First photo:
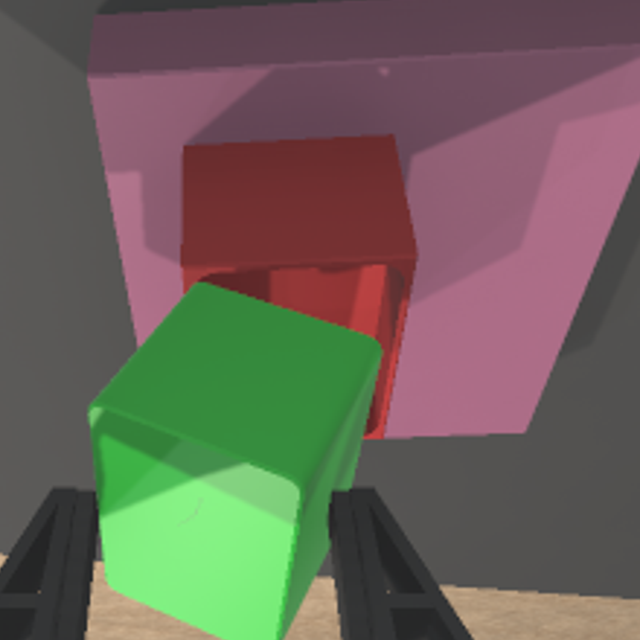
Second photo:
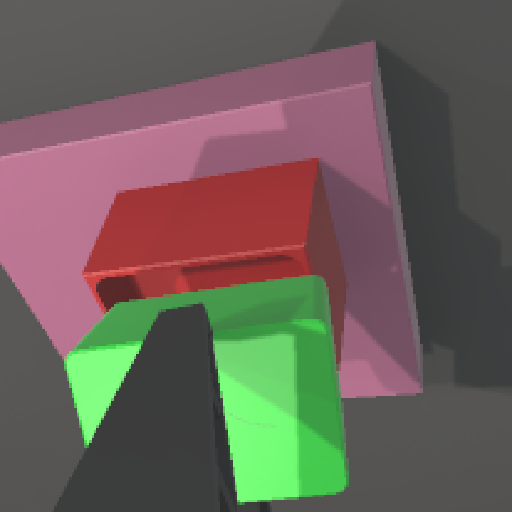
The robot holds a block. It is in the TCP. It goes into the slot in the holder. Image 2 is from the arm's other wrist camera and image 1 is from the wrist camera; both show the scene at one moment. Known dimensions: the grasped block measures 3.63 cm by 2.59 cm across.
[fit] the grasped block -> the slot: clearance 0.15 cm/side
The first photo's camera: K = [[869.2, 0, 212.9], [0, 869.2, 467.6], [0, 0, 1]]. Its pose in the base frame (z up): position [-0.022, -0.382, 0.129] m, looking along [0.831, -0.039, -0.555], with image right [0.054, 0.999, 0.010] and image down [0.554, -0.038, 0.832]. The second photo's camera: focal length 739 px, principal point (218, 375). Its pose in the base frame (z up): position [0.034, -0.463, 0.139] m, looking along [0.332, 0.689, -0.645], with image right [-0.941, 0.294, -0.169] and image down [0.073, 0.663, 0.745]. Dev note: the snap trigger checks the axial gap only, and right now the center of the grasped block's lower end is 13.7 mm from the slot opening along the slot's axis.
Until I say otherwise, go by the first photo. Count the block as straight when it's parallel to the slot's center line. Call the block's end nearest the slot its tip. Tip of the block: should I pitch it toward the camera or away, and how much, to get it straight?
Toward, 12°

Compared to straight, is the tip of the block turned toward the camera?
No

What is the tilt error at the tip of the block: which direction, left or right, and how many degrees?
Right, 25°

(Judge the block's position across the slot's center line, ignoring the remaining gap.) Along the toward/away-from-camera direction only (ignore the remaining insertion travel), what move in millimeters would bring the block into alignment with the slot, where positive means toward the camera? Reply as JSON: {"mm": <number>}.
{"mm": -6.5}

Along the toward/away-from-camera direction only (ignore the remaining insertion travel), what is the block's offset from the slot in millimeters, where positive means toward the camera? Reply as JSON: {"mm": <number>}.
{"mm": 6.5}

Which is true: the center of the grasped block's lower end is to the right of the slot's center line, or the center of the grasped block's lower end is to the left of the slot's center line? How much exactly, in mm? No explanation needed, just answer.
Left, 3.6 mm

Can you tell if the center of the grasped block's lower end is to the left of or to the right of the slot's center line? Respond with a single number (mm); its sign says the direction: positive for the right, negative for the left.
-3.6

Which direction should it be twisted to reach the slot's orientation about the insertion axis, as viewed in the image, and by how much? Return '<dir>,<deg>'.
counterclockwise,3

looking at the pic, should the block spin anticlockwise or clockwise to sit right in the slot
anticlockwise
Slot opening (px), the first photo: (295, 364)
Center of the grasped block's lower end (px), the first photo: (273, 412)
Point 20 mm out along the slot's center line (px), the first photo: (304, 474)
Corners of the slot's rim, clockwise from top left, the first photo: (190, 273), (407, 263), (377, 436), (208, 442)
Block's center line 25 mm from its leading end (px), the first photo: (190, 540)
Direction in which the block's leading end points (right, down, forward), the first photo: [0.44, -0.66, 0.61]
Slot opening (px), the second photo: (214, 325)
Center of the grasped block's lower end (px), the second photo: (227, 361)
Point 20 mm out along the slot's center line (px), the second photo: (193, 407)
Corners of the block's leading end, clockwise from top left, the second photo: (109, 303), (325, 272), (344, 419), (141, 441)
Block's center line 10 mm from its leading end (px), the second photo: (220, 383)
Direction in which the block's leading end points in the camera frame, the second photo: [0.12, -0.35, 0.93]
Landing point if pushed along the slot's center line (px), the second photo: (239, 306)
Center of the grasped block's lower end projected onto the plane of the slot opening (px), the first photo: (268, 337)
